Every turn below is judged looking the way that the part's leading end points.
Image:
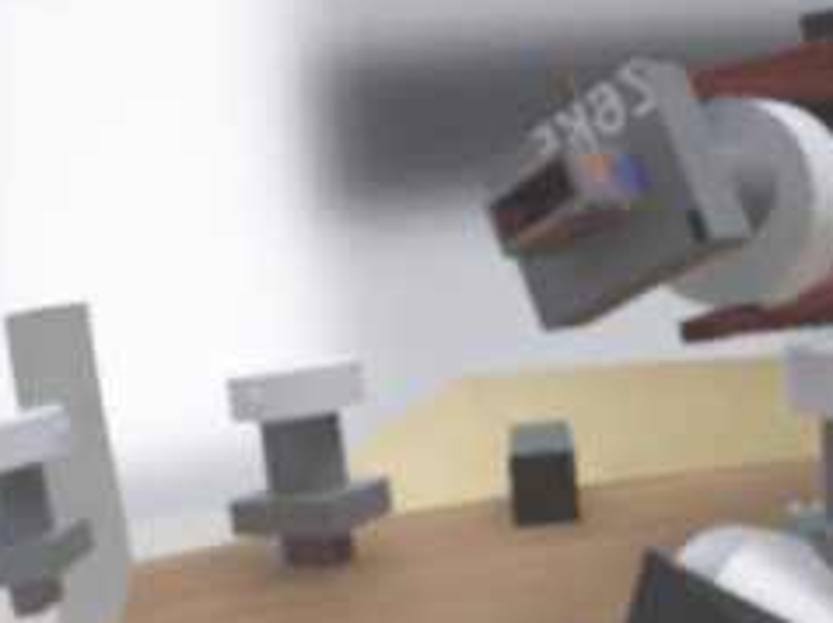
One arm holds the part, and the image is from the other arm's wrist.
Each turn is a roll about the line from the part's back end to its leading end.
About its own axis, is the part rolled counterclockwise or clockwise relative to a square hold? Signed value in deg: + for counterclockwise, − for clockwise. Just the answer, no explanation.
-16.8
